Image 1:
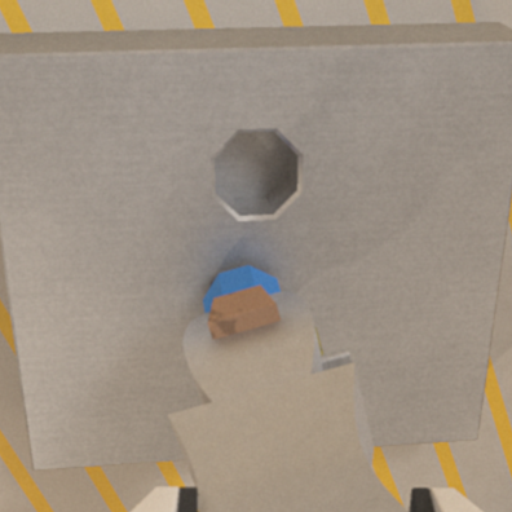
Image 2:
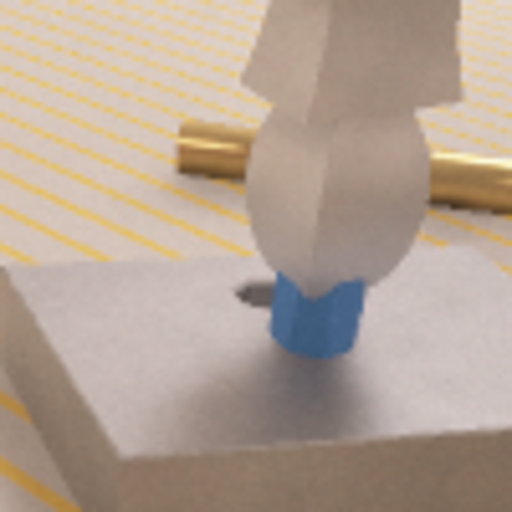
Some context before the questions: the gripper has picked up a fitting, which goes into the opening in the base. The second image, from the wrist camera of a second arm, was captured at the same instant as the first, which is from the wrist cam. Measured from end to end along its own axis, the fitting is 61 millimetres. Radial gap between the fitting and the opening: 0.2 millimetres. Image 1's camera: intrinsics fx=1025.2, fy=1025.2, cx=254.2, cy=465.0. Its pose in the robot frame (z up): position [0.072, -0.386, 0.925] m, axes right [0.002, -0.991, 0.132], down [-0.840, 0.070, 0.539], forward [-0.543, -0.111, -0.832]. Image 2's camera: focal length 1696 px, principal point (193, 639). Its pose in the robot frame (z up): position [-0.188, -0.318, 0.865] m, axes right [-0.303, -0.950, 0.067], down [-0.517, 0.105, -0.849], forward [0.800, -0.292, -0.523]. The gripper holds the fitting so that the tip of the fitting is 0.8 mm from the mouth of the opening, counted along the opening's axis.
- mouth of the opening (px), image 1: (257, 175)
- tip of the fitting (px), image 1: (242, 298)
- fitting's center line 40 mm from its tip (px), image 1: (281, 464)
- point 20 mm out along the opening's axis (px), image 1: (278, 223)
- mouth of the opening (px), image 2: (280, 294)
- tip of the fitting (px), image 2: (312, 338)
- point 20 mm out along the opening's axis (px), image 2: (294, 154)
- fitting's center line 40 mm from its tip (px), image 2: (360, 38)
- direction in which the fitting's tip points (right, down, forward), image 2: [-0.10, 0.78, 0.61]
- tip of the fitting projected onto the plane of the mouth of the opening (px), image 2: (312, 344)
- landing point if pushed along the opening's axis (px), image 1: (242, 295)

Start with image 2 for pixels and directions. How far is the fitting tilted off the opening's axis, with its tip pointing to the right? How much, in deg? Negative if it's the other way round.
-2

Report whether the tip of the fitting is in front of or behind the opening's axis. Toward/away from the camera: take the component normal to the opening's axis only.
in front

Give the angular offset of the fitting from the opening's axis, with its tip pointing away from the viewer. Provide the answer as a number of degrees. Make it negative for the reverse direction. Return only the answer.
6
